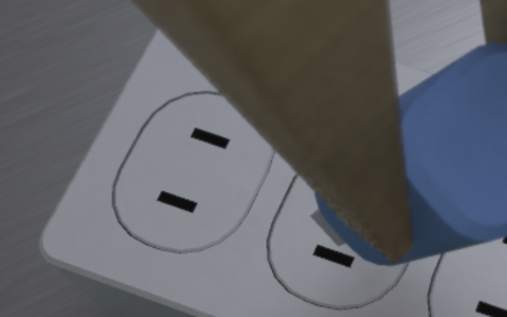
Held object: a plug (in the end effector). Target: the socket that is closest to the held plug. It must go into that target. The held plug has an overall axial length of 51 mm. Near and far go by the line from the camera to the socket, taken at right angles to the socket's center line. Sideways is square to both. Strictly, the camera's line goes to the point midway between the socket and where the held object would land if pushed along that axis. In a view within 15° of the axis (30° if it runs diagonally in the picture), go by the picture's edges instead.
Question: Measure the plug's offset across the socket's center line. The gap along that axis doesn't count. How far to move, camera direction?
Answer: 3.1 mm away from the camera.
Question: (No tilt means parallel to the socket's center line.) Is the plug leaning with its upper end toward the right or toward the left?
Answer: Its upper end is leaning toward the right.
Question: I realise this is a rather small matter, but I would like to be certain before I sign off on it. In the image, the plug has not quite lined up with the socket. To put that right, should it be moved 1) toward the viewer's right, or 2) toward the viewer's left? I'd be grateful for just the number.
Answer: 2
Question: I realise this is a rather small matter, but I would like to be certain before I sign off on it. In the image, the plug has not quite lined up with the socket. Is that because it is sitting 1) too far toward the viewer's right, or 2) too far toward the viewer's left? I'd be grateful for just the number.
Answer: 1
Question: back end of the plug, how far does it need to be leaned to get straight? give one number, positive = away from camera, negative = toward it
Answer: +22.9°
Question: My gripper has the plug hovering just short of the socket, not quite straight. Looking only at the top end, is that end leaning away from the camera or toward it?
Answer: Toward the camera.
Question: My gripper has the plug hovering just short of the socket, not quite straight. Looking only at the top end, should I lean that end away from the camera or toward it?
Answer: Away from the camera.
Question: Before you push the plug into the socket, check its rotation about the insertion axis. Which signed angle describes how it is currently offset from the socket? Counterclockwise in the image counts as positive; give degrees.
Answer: -21.2°
